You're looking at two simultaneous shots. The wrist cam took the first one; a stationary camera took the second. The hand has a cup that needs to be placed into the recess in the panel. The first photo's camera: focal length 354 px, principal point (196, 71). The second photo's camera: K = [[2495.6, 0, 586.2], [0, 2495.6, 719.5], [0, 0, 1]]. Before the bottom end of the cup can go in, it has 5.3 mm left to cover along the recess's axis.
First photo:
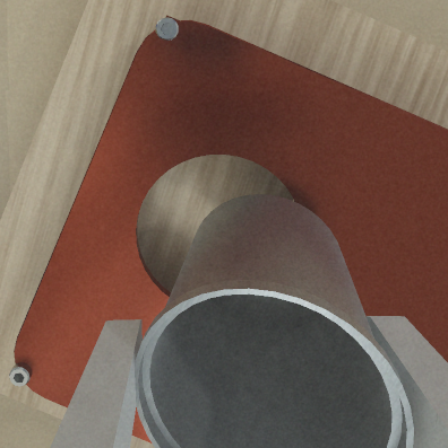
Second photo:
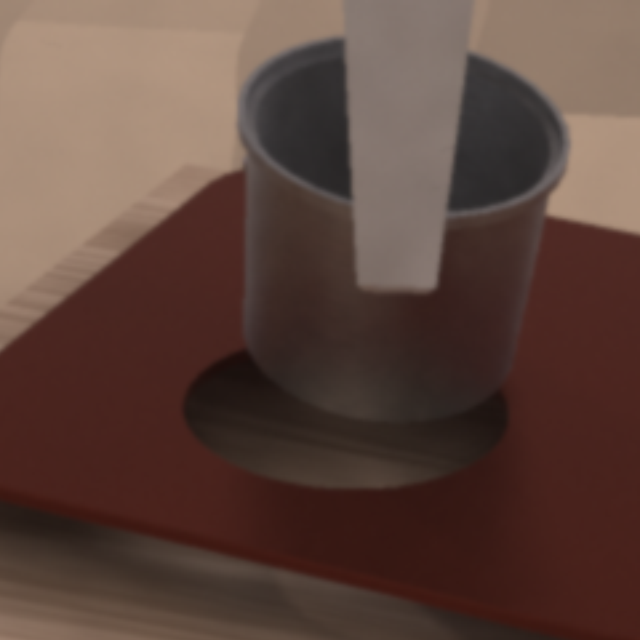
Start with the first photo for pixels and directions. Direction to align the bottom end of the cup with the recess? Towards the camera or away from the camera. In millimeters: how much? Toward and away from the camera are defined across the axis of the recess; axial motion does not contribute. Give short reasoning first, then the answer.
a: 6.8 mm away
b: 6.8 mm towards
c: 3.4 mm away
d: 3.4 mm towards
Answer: The first photo: leading end at (265, 264), recess at (218, 235)
The second photo: leading end at (380, 337), recess at (347, 407)
Let g be the gap along the axis, d the offset away from the first photo's camera, and s the offset to the right in the first photo
s ≈ 11.3 mm
In the first photo it looks 7.5 mm out along the axis: 0.5 g + 0.86 d - 0.09 s = 7.5
In the second photo it looks 10.5 mm out along the axis: 0.88 g + 0.08 d + 0.46 s = 10.5
Solving: g = 5.4 mm, d = 6.8 mm
Answer: b
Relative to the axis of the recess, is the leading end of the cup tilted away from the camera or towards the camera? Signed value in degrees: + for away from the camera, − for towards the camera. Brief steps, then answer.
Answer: If it were straight, the cup would be seen about 34° from end-on
It's seen about 37° from end-on
Its rear end leans 37 - 34 = 3° away from the camera, so its leading end points towards the camera
Answer: -3
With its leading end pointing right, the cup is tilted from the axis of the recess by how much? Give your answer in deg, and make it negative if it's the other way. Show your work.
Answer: Leading end at (265, 264)
30 mm back along its center line: (263, 372)
If it were straight, that would be at (291, 365)
The difference has a component of 29.3 px left
At about 5.38 px/mm, that's 29.3 / 5.38 = 5.4 mm
Its rear end leans asin(5.4 / 30) = 10° that way, so its leading end points right
Answer: 10
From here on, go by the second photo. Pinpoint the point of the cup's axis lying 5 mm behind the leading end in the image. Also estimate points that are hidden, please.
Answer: (383, 309)
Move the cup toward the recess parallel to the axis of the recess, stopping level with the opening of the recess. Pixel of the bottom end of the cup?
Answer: (379, 369)
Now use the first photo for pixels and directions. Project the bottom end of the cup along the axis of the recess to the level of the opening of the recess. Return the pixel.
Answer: (261, 252)
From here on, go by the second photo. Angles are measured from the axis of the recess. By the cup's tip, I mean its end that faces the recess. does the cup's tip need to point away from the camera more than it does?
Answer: no
